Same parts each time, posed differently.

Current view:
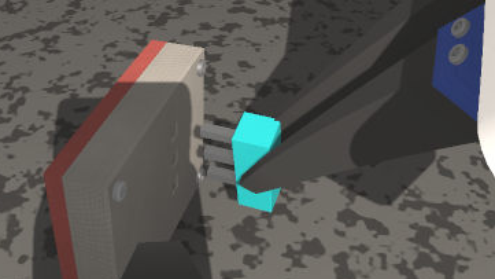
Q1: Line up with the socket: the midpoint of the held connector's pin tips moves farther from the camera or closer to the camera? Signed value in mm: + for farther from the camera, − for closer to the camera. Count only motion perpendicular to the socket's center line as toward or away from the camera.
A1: 0
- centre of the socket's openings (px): (175, 159)
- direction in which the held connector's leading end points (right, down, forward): [-0.91, -0.27, 0.30]

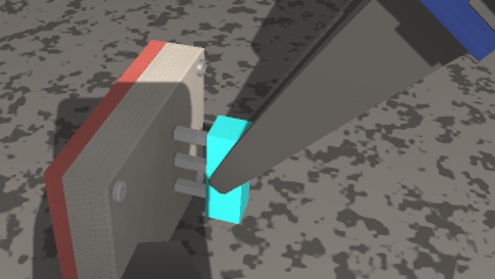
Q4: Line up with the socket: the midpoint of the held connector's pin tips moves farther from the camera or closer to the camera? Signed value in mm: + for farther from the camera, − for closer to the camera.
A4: 0
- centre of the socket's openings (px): (175, 159)
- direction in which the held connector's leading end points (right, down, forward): [-0.94, -0.25, 0.25]

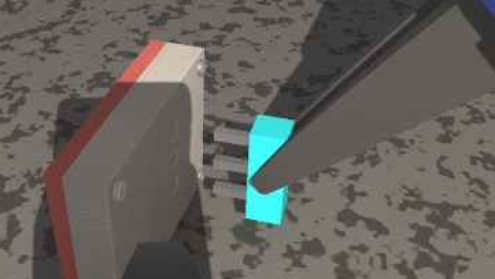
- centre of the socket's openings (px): (175, 159)
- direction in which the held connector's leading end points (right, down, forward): [-0.95, -0.20, 0.24]

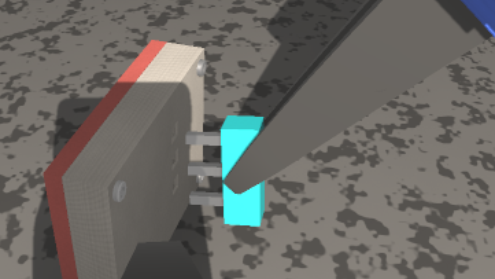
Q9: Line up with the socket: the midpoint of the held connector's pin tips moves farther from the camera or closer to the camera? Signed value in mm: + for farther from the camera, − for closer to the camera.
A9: 1
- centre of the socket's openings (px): (175, 159)
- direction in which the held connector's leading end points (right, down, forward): [-0.97, -0.08, 0.25]

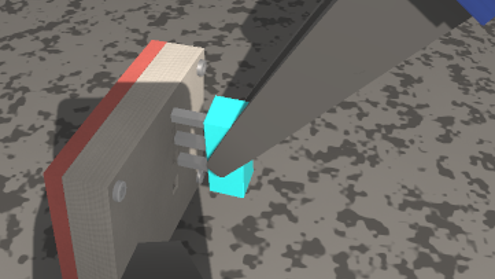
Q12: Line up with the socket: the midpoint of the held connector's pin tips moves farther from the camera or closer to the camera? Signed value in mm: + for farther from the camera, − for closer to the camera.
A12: 6
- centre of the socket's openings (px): (175, 159)
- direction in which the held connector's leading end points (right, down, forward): [-0.94, -0.25, 0.25]

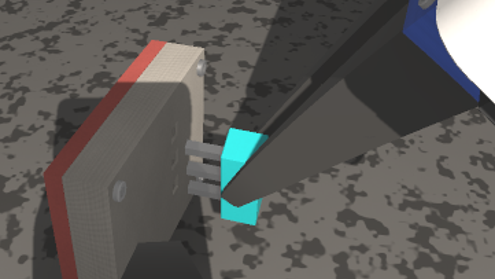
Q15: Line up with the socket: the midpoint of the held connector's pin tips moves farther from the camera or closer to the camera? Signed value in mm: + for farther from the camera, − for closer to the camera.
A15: 7
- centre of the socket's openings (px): (175, 159)
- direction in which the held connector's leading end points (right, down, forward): [-0.96, -0.22, 0.18]

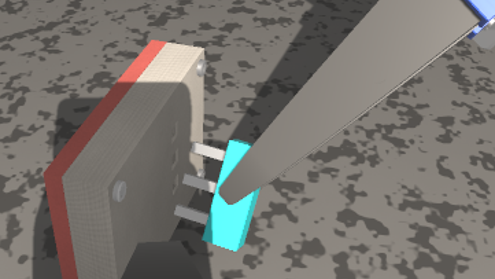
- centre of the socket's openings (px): (175, 159)
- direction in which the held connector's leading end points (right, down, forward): [-0.92, -0.32, 0.22]

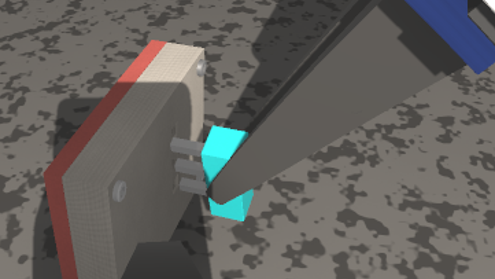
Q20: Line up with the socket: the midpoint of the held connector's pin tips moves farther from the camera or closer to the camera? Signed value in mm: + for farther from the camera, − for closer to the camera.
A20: -2
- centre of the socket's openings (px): (175, 159)
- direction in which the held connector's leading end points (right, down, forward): [-0.93, -0.24, 0.28]
